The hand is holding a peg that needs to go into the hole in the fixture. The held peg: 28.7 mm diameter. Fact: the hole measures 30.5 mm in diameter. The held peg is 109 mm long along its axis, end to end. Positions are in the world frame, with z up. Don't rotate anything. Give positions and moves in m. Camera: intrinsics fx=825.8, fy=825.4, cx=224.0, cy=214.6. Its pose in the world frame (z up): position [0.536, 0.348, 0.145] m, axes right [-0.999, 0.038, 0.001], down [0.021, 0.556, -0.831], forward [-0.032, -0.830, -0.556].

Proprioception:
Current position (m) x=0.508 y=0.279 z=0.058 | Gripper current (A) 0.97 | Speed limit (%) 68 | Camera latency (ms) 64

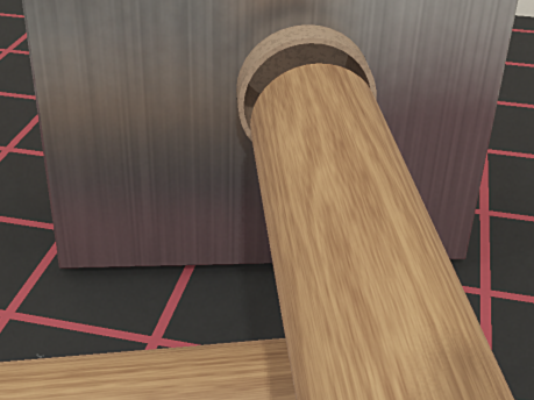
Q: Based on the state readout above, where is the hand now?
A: x=0.508 y=0.279 z=0.058
